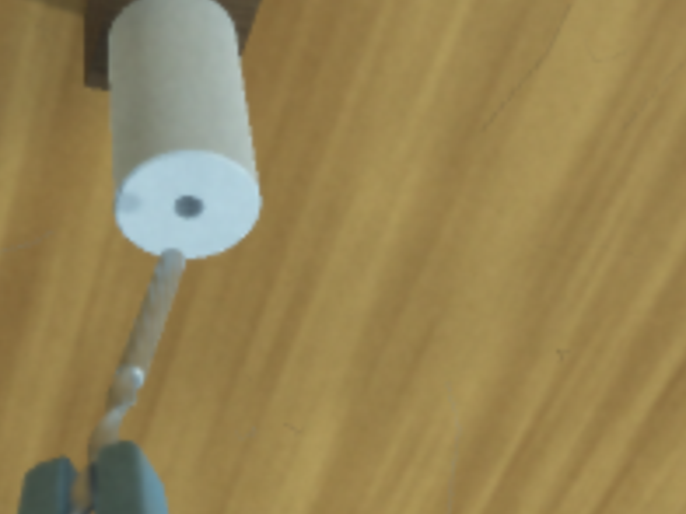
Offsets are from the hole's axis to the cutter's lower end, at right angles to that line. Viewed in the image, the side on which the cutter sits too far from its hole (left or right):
Left
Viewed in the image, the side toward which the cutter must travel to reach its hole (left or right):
Right
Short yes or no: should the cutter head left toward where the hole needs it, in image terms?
No
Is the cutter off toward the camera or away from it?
away
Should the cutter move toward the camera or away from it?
toward
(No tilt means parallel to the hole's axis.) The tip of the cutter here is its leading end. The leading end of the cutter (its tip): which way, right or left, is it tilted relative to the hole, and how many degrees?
Right, 13°
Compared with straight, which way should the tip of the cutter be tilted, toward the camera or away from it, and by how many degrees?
Toward the camera, 14°
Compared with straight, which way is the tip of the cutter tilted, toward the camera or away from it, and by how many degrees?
Away from the camera, 14°
